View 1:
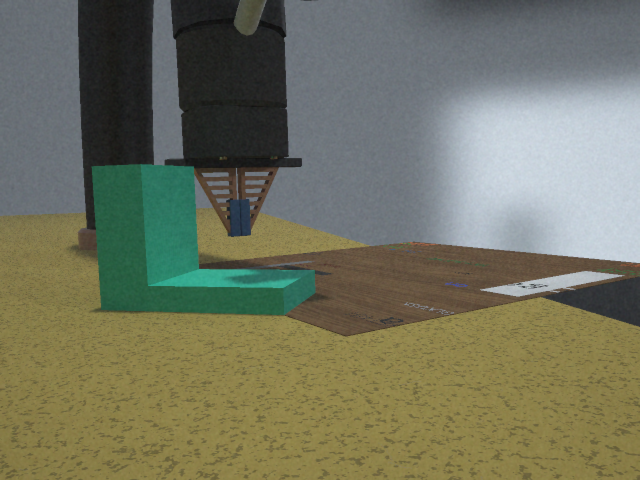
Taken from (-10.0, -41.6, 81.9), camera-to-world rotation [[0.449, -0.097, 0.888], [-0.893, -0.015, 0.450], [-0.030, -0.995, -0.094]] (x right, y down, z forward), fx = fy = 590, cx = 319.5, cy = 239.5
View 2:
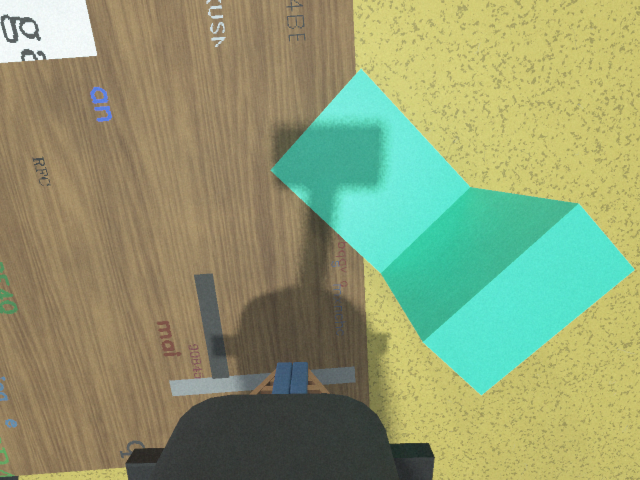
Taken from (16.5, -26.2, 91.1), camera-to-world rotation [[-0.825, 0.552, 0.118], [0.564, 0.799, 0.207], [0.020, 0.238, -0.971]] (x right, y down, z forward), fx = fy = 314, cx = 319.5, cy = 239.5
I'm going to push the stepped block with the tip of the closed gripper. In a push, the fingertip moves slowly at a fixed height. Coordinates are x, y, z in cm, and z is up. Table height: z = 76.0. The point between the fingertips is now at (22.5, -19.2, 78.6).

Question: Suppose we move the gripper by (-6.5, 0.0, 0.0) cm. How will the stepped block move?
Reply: It slides, and turns counterclockwise by about 25° (seen from above).

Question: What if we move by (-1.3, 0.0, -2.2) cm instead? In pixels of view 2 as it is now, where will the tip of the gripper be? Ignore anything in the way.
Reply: (316, 329)

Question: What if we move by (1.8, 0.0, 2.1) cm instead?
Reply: (253, 424)
